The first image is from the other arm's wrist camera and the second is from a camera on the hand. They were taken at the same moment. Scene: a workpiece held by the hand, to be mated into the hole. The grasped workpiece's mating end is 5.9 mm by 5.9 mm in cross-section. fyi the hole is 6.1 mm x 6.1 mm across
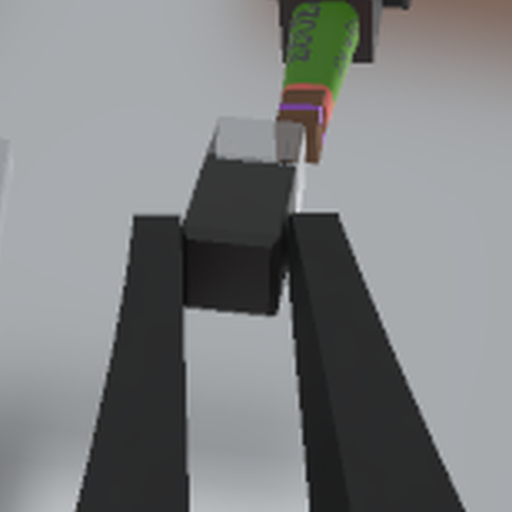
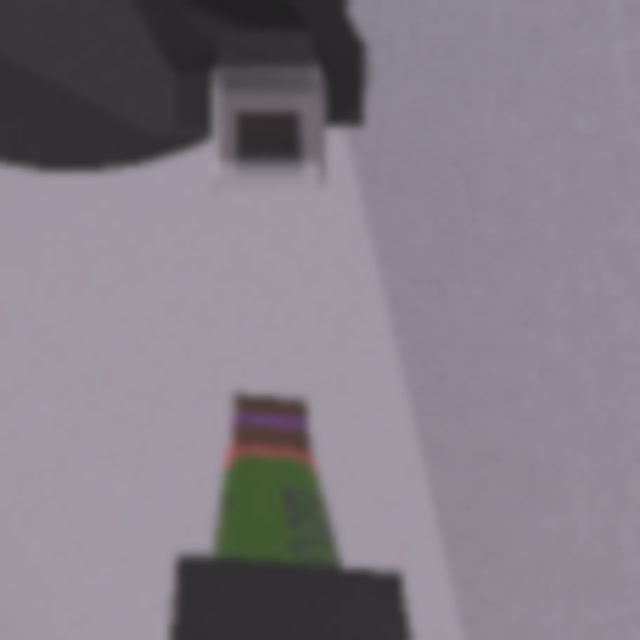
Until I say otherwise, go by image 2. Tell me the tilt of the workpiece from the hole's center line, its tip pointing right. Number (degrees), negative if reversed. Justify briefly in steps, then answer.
Tip at [266, 427]
30 mm back along its center line: [275, 592]
If it were straight, that would be at [280, 599]
The difference has a component of 4.2 px left
At about 14.25 px/mm, that's 4.2 / 14.25 = 0.3 mm
Its tail end leans asin(0.3 / 30) = 1° that way, so its tip points right
Final answer: 1
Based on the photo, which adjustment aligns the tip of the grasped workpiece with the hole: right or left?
right
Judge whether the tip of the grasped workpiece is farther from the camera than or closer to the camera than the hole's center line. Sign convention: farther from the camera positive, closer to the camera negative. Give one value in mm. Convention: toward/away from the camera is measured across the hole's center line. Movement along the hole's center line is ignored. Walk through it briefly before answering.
Image 2: tip at [266, 427], hole at [270, 143]
Image 1: tip at [296, 145], hole at [261, 156]
Let g be the gap along the axis, d the offset away from image 2's camera, and s the offset to the right in image 2
s ≈ -2.8 mm
In image 2 it looks 23.2 mm out along the axis: 0.29 g + 0.96 d + 0.02 s = 23.2
In image 1 it looks 2.7 mm out along the axis: 0.51 g - 0.85 d - 0.09 s = 2.7
Solving: g = 30.0 mm, d = 15.1 mm
Final answer: 15.1
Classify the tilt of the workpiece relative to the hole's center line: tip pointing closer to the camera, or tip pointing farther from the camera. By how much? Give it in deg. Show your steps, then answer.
If it were straight, the workpiece would be seen about 24° from end-on
It's seen about 23° from end-on
Its tail end leans 24 - 23 = 1° closer to the camera, so its tip points farther from the camera
Final answer: 1 degree farther
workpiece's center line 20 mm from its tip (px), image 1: [313, 78]
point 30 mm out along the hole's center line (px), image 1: [291, 43]
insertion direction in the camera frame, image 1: [-0.18, 0.57, -0.80]
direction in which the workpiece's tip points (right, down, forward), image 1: [-0.20, 0.58, -0.79]
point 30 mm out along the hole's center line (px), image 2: [284, 252]
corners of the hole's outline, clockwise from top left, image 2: [236, 111], [305, 111], [304, 175], [236, 174]
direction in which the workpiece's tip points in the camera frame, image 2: [0.01, -0.57, 0.82]
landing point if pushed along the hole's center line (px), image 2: [255, 298]
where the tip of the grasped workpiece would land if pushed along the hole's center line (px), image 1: [267, 269]
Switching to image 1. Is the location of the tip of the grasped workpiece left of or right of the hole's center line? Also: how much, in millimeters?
3.9 mm right
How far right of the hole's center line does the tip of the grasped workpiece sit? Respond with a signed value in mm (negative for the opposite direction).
3.9
